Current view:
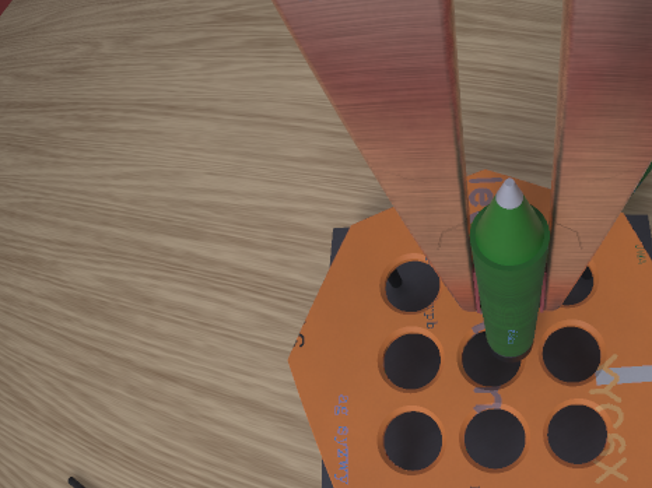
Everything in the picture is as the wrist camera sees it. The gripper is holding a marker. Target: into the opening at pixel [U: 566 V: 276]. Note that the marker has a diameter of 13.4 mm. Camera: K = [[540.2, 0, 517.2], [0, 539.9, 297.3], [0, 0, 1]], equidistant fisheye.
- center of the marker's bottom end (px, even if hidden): (510, 341)
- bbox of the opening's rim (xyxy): [537, 250, 594, 303]
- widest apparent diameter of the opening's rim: 57 px
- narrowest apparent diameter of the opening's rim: 53 px
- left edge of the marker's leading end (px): (491, 338)
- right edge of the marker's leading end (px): (529, 344)
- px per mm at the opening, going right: 3.2
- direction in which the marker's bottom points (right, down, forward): [-0.01, 0.33, 0.95]
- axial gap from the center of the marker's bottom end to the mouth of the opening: 2.4 mm
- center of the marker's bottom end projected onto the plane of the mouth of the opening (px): (510, 343)
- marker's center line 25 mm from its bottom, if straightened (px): (510, 316)
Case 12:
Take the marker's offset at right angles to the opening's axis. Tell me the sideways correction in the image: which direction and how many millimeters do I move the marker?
Right, 13.6 mm
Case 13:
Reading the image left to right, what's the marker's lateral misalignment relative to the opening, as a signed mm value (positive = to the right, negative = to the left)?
-13.6 mm
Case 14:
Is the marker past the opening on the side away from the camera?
No
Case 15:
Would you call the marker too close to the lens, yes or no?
Yes
